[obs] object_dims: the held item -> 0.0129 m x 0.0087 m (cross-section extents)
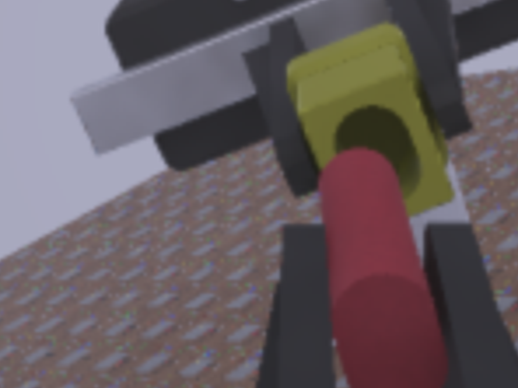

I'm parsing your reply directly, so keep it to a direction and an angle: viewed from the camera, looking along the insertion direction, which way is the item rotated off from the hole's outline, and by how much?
clockwise 6.4°
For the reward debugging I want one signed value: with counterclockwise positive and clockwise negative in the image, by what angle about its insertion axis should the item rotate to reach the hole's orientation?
6.4°
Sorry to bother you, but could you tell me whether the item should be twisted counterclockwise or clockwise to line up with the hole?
Counterclockwise
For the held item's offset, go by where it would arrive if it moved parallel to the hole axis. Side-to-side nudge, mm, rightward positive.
2.9 mm
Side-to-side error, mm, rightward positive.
-2.9 mm
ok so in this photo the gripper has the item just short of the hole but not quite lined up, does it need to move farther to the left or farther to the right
farther to the right
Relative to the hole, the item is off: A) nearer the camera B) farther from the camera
A
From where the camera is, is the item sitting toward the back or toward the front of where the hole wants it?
front
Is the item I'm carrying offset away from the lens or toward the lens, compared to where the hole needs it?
It's offset toward the lens.
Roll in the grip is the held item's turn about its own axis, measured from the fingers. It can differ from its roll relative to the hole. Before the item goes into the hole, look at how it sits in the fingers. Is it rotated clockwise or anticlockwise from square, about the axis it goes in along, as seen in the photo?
It's rotated anticlockwise from square.
